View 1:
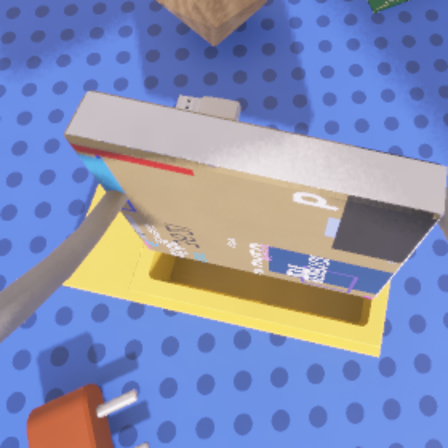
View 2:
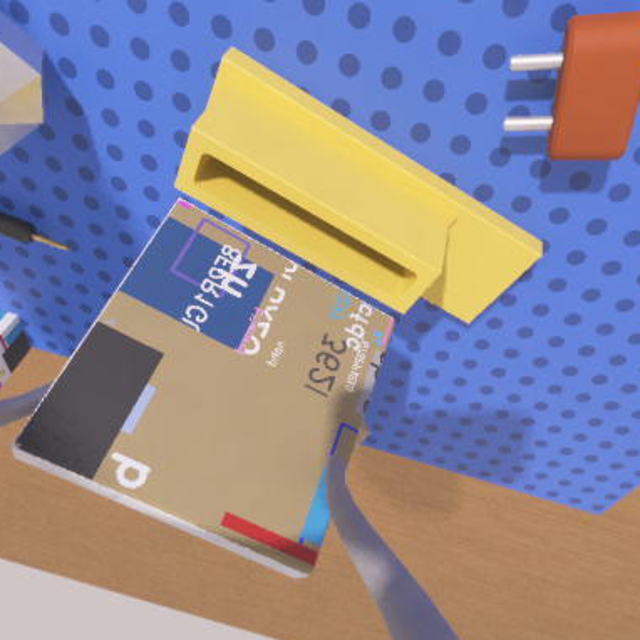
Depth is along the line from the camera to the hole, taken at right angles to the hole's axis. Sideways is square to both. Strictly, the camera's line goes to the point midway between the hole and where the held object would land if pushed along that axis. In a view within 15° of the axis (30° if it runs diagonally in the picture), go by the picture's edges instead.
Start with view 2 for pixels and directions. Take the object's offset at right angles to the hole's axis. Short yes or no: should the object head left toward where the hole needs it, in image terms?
No
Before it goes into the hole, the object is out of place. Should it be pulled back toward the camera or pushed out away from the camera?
Pulled back
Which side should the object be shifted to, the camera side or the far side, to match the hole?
The camera side, 8.3 mm.
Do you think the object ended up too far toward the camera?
No
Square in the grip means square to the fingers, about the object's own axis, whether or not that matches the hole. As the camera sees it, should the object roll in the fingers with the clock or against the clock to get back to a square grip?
against the clock
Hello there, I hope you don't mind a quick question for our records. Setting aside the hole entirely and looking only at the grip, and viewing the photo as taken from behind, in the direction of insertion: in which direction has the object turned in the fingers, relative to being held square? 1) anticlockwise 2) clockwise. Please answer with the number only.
2
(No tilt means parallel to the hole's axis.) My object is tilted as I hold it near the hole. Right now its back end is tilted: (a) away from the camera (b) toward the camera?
a
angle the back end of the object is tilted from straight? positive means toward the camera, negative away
-10°
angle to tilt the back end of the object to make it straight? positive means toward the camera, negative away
+10°
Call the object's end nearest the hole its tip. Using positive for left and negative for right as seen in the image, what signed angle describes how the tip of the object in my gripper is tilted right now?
-2°
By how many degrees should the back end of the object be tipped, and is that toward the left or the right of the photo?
2°, toward the right.
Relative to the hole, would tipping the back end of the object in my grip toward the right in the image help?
Yes
